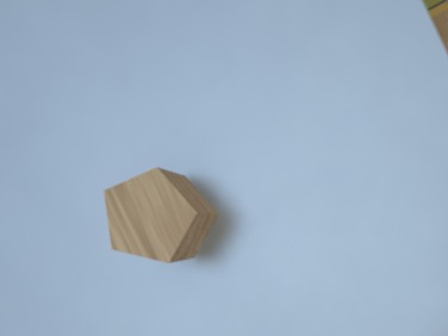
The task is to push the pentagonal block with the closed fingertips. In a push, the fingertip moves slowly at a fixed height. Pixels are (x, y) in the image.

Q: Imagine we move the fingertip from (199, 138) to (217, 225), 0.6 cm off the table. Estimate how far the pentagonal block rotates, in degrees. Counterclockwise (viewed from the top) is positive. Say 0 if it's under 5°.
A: -25
